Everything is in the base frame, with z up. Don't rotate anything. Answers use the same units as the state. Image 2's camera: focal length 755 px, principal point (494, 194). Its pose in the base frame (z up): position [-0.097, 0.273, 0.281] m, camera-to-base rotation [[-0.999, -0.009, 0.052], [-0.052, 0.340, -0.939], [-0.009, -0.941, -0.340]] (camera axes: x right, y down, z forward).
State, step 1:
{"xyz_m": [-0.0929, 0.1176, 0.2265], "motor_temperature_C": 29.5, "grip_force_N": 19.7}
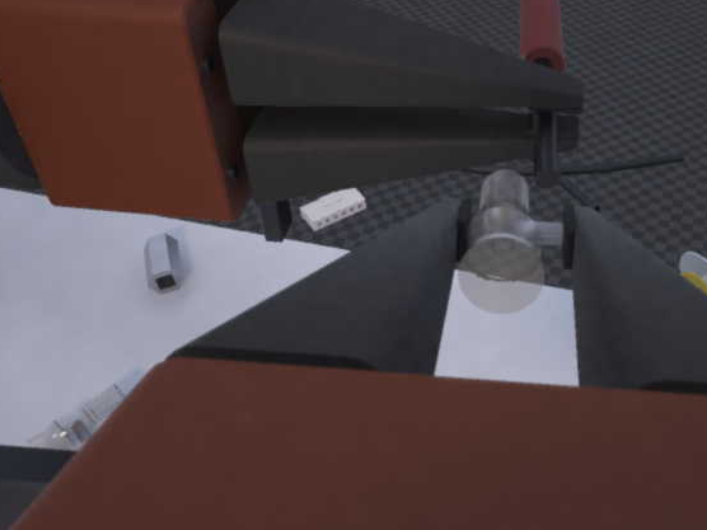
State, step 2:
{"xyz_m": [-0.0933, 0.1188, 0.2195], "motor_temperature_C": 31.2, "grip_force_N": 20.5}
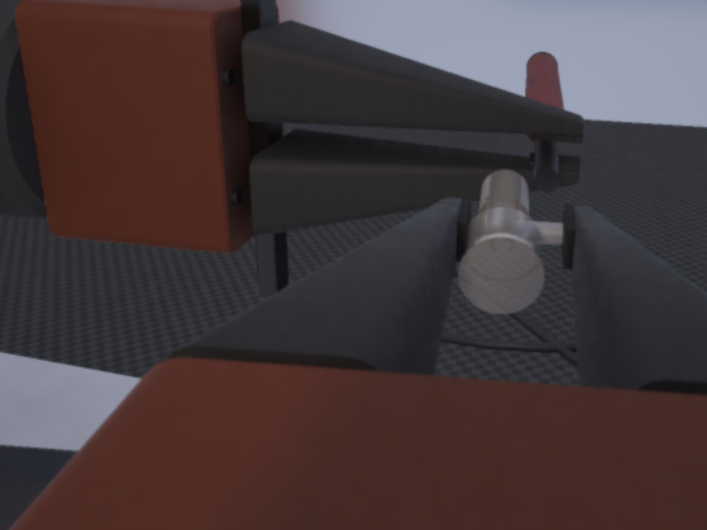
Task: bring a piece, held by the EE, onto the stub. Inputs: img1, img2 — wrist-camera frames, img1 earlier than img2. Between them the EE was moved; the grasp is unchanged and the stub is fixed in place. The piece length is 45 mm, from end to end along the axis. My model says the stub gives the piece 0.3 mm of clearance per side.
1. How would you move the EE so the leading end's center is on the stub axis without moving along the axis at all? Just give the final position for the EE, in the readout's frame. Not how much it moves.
[-0.1036, 0.1188, 0.2219]

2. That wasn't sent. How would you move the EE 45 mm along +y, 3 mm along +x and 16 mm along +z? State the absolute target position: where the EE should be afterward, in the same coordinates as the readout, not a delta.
[-0.0903, 0.1638, 0.2355]
